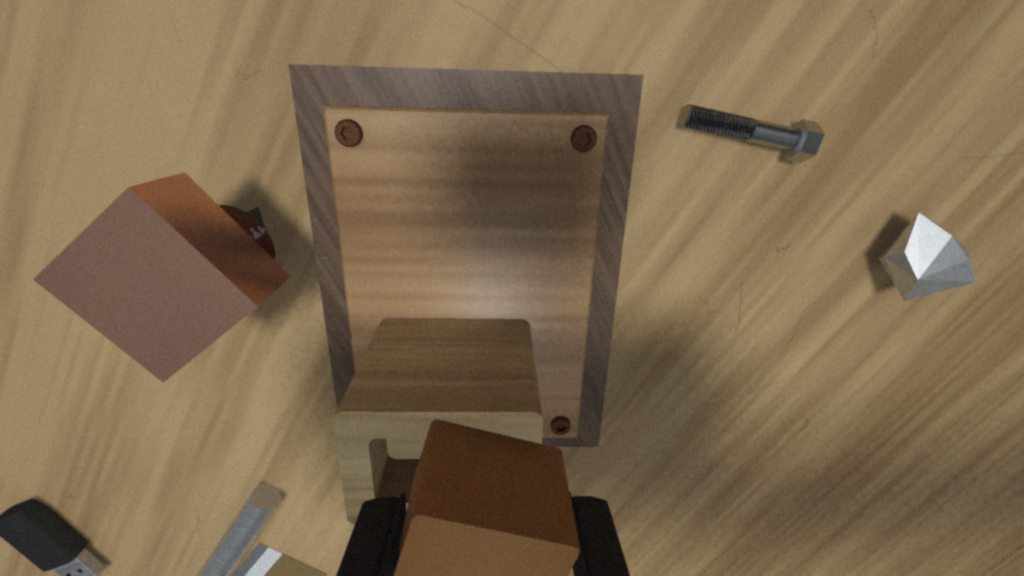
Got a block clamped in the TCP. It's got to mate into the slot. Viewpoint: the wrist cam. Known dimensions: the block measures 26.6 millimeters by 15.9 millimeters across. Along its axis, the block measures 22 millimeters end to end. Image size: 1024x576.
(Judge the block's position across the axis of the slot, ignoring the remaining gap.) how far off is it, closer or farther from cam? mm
closer, 2.8 mm
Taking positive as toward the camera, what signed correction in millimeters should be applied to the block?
-2.8 mm
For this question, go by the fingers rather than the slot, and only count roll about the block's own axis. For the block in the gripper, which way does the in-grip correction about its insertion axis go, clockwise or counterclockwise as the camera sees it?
counterclockwise
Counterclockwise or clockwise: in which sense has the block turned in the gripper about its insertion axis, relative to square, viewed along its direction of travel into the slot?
Clockwise
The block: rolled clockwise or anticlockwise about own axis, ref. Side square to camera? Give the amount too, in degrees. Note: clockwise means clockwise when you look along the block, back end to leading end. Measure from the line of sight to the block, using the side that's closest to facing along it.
16 degrees clockwise
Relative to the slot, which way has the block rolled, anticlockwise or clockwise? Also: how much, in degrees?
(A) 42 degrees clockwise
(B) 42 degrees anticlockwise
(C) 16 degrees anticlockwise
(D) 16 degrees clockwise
D
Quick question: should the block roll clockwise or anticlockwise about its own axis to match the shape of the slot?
anticlockwise
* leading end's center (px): (487, 464)
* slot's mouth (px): (440, 471)
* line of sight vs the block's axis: 43 degrees
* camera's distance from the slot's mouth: 10.2 cm
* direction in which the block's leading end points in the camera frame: [-0.03, -0.38, 0.92]
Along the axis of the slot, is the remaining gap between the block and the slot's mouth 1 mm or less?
yes
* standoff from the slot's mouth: 0.2 mm
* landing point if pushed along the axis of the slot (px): (487, 463)
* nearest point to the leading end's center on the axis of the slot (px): (440, 472)
